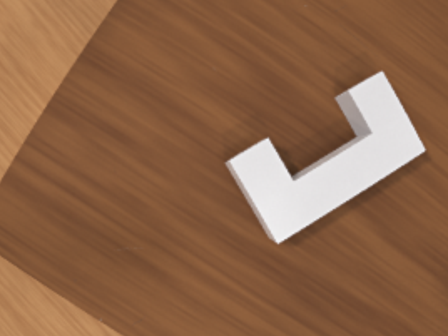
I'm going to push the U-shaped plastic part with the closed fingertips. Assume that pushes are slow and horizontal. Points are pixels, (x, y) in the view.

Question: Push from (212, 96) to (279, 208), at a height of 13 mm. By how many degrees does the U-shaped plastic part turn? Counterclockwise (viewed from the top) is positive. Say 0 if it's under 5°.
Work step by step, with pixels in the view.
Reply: In the view, it goes mostly down.
The center of mass is at (330, 162).
The push's line passes left of the center of mass.
Pushing down, left of the center of mass, turns it counterclockwise.
Answer: 37
